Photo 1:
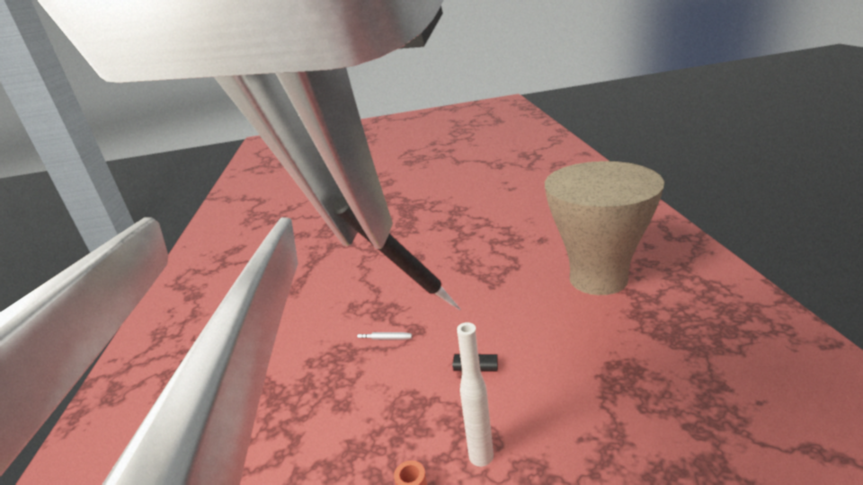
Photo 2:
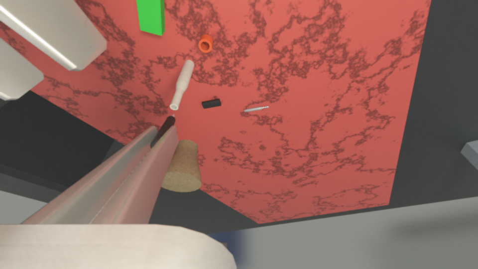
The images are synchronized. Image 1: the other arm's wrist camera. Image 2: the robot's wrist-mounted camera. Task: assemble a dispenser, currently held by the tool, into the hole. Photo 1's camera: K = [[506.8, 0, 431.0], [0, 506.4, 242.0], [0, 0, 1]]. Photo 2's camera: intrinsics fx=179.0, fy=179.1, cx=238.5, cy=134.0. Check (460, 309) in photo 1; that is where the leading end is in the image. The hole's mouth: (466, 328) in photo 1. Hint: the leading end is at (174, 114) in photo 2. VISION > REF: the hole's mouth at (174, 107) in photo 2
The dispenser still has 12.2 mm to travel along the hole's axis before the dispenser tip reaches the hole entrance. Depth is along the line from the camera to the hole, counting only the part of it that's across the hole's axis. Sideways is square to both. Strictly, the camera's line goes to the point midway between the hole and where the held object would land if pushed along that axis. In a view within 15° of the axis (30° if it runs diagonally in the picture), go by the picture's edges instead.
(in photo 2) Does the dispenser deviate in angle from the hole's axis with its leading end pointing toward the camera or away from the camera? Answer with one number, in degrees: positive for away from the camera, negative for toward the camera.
33

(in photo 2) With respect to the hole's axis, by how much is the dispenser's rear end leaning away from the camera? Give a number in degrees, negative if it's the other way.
-33
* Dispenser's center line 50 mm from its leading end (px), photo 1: (413, 267)
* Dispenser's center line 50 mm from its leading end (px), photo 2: (168, 124)
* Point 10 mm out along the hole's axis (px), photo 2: (172, 112)
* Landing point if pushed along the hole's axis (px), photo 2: (176, 107)
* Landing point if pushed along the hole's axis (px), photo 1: (462, 326)
